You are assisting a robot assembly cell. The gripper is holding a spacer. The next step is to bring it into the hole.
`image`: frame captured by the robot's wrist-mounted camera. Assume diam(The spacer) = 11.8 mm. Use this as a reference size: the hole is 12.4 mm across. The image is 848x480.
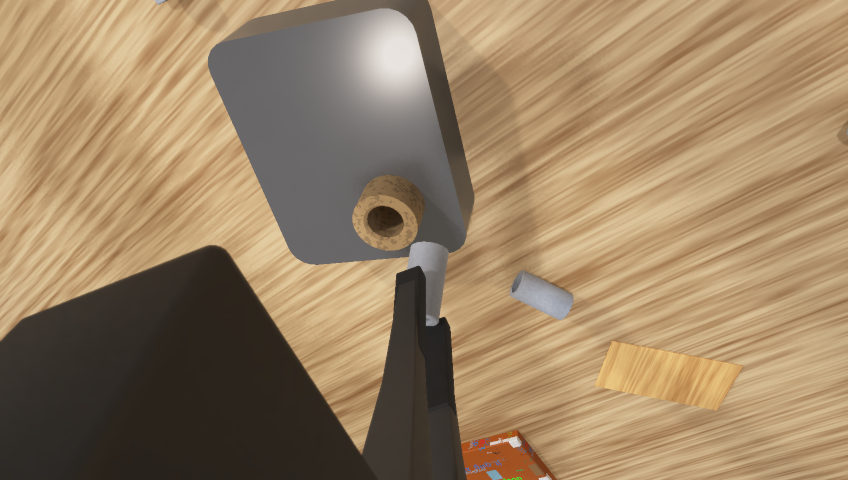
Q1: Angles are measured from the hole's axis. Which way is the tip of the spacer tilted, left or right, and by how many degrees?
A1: Left, 9 degrees

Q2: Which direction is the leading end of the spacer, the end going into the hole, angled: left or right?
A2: left

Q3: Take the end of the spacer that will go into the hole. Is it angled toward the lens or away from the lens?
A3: Toward the lens

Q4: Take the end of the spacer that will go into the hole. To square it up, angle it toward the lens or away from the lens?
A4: Away from the lens

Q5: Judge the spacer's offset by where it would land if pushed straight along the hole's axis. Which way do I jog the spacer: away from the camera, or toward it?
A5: away

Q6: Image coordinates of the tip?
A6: (429, 250)

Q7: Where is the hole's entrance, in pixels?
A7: (384, 223)

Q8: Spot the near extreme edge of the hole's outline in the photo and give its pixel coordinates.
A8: (389, 209)

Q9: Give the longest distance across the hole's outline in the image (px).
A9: 38 px

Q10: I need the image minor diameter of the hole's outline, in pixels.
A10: 30 px

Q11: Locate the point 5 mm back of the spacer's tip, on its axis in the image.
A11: (427, 265)

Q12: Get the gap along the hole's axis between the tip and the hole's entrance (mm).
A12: 12.7 mm

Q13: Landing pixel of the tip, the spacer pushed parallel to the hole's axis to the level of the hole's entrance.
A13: (436, 226)
